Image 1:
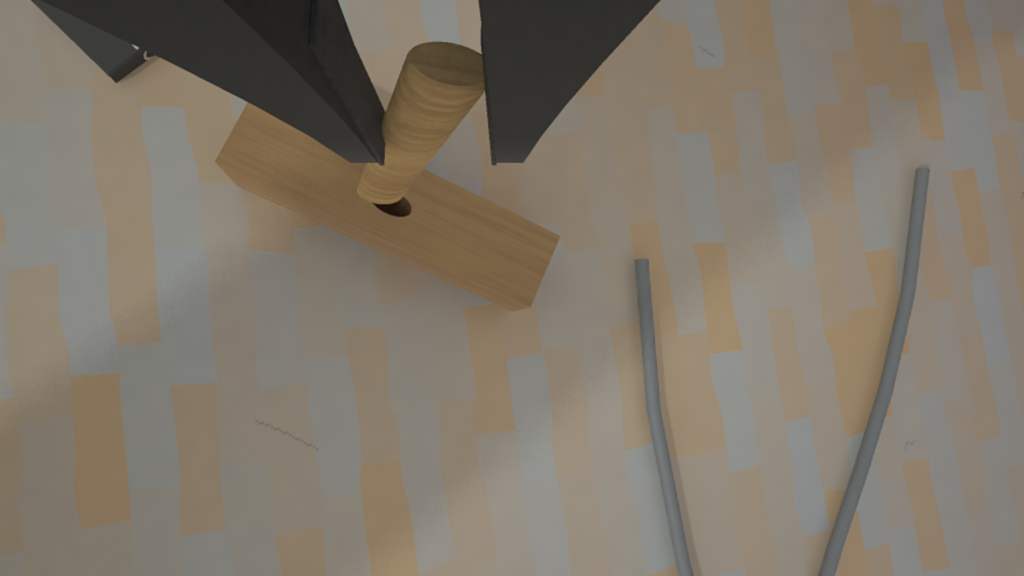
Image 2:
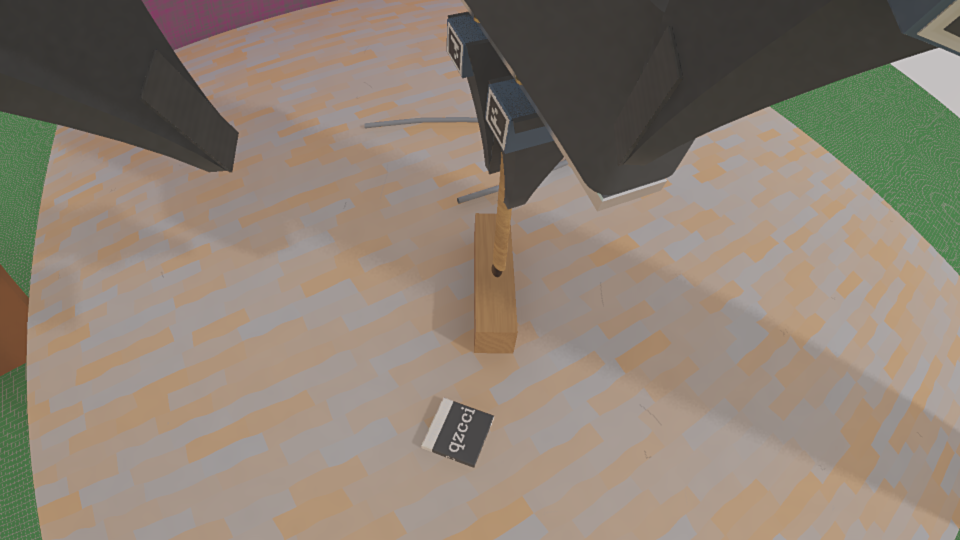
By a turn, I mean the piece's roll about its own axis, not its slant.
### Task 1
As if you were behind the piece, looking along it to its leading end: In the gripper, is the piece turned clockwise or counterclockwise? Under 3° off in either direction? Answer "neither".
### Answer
neither

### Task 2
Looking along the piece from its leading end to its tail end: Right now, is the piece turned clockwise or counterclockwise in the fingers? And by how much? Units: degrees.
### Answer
counterclockwise, 1.3°
